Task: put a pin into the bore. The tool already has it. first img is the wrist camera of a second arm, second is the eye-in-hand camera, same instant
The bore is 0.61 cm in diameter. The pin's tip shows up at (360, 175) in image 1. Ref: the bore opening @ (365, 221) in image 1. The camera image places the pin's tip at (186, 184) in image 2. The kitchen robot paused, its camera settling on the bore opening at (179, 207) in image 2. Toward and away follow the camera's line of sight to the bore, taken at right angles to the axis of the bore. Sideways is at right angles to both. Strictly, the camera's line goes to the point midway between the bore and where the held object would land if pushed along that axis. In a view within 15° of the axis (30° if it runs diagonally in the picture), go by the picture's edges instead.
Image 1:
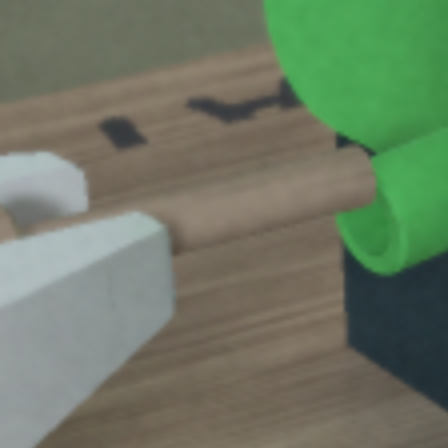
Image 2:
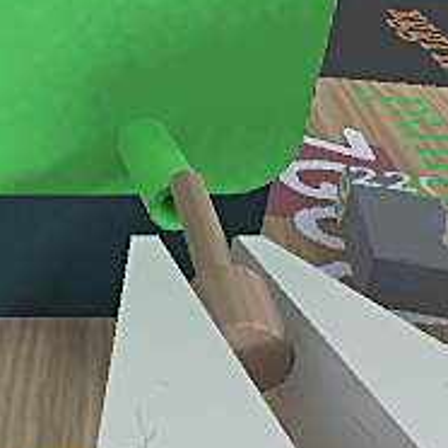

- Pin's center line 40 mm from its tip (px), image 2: (244, 353)
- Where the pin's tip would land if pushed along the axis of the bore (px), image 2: (185, 182)
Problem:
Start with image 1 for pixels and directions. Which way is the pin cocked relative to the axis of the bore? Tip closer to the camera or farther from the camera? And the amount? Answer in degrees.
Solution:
Closer, 6°
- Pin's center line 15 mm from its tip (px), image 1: (190, 218)
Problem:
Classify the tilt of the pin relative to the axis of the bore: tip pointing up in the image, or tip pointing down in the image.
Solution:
Down
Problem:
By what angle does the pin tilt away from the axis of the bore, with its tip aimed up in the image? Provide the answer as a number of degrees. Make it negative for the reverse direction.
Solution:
-7
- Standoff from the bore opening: 0.5 mm
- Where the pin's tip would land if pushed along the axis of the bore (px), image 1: (365, 173)
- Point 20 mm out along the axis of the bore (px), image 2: (223, 285)
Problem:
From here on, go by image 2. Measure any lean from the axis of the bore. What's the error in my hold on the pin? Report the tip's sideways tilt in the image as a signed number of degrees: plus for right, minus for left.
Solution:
6°
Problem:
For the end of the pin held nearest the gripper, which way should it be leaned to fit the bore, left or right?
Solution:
right
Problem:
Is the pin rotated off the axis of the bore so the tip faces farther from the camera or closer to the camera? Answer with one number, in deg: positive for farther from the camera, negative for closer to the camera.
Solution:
7
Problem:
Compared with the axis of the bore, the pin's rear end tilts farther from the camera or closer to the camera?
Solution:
Closer
